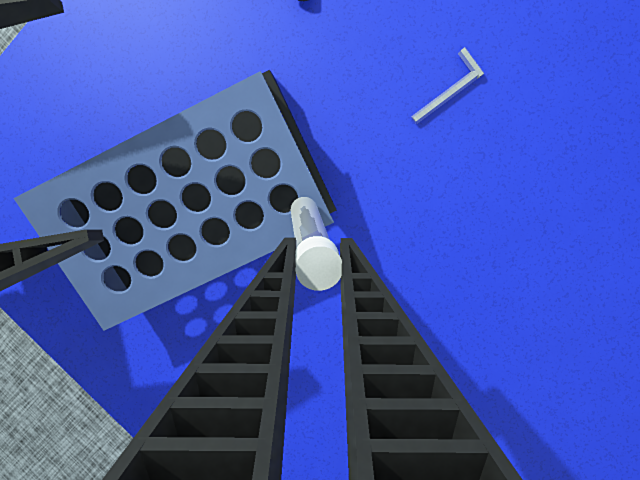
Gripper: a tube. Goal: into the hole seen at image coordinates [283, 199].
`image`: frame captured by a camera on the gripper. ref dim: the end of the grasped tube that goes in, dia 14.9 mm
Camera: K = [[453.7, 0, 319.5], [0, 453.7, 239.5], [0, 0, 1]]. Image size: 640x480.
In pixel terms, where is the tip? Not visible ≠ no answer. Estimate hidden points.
[303, 209]
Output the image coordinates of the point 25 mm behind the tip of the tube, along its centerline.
[307, 221]
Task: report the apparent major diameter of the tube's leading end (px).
24
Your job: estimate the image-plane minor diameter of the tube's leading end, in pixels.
23
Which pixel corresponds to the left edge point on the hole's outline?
[269, 199]
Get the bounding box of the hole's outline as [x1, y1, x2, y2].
[269, 184, 298, 213]
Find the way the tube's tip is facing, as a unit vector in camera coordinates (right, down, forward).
[-0.10, -0.31, 0.94]
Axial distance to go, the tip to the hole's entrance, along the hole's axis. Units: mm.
Hard to tell from nearly end-on: about 0 to 19 mm. A look from the side would settle it.
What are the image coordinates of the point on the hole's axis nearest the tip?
[283, 200]
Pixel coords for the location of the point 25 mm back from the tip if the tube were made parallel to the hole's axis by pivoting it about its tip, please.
[303, 219]
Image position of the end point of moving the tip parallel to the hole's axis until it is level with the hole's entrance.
[304, 208]
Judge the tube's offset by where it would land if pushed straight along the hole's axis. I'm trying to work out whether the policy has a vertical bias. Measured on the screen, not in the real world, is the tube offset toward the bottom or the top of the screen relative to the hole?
Bottom
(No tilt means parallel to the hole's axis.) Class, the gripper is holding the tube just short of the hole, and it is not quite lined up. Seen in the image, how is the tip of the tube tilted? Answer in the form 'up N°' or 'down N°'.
up 2°
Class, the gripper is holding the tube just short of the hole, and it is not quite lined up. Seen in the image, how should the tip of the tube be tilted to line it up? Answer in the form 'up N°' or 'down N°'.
down 2°
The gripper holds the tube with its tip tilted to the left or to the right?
The tip is tilted to the left.
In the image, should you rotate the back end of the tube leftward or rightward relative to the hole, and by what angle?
Leftward, 4°
